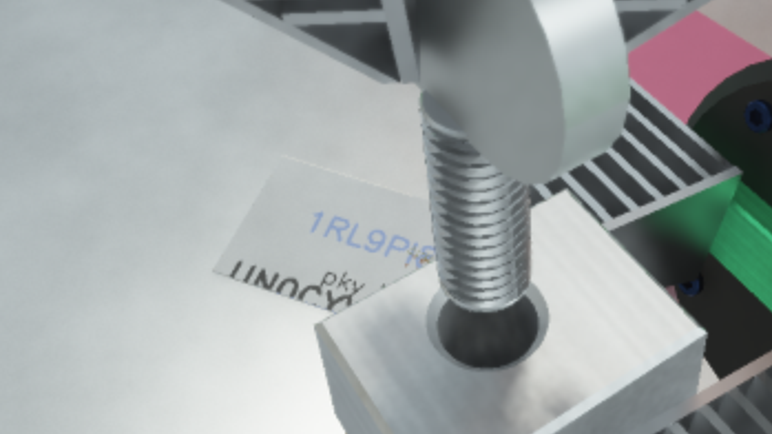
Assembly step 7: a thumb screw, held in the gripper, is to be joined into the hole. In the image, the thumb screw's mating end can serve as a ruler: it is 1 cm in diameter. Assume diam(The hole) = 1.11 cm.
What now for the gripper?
It's lined up and straight, so guide it straight in.

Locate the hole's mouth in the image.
(487, 317)

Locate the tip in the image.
(484, 275)

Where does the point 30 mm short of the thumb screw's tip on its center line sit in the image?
(470, 56)

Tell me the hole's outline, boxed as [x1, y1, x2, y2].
[436, 275, 538, 362]

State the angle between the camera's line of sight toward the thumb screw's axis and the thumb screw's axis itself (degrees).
37.6°

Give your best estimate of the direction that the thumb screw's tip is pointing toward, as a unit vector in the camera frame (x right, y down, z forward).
[0.03, 0.77, 0.64]

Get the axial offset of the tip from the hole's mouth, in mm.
7.5 mm

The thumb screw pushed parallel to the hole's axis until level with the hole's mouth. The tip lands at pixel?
(487, 318)

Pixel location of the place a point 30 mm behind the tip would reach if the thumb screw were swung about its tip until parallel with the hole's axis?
(472, 56)
